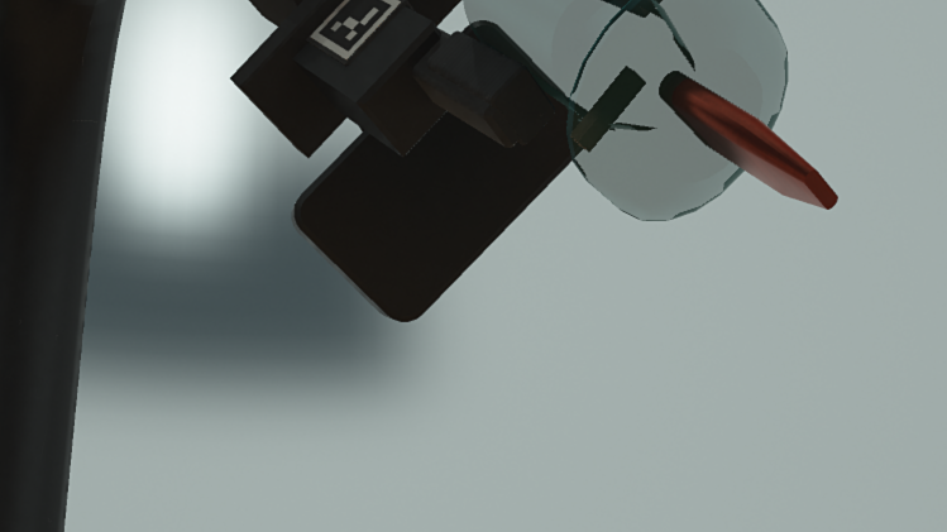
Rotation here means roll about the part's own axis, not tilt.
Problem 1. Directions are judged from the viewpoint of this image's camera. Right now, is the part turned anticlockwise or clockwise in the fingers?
anticlockwise
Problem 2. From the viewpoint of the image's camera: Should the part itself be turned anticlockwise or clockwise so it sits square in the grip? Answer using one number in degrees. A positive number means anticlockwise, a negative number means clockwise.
-10
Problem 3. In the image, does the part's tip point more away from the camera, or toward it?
toward
